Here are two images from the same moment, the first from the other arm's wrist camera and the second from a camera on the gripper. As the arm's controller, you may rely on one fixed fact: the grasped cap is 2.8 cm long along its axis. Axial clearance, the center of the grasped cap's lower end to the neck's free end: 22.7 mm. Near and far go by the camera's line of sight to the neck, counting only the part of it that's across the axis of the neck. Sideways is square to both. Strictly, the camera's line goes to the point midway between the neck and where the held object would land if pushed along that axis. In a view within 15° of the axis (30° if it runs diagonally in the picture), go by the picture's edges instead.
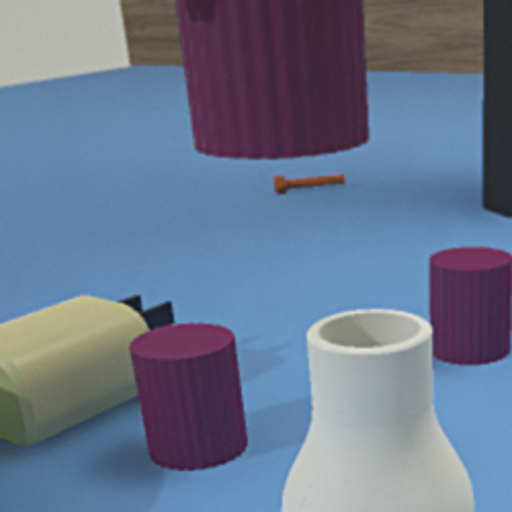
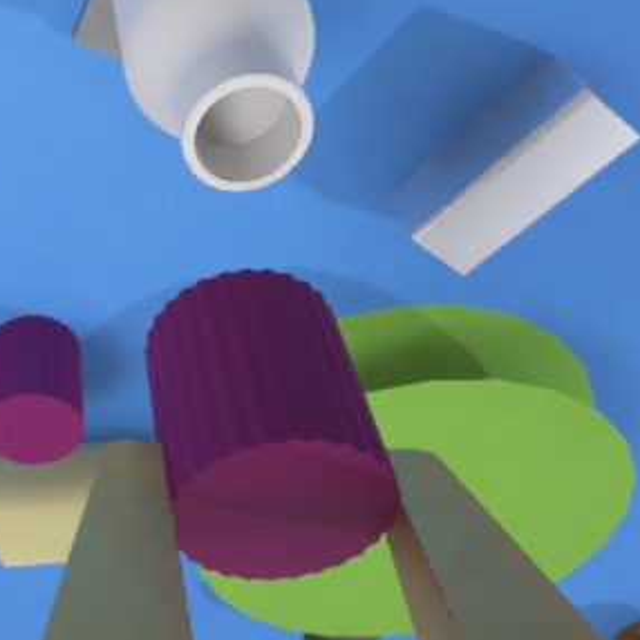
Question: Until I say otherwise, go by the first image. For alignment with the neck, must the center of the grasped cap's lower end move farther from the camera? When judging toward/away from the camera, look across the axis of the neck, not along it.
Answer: no

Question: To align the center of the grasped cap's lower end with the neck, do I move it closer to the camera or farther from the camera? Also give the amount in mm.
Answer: closer, 14.4 mm
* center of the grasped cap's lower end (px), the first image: (282,142)
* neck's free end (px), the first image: (369,329)
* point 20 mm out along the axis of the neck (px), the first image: (361,180)
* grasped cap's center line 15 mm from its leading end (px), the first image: (271,22)
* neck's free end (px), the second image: (247,136)
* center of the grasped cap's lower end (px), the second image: (238,343)
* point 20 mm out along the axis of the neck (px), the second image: (276,217)
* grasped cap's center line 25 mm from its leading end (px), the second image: (276,493)
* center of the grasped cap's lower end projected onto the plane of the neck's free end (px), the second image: (213,243)
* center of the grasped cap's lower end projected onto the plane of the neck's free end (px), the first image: (296,301)
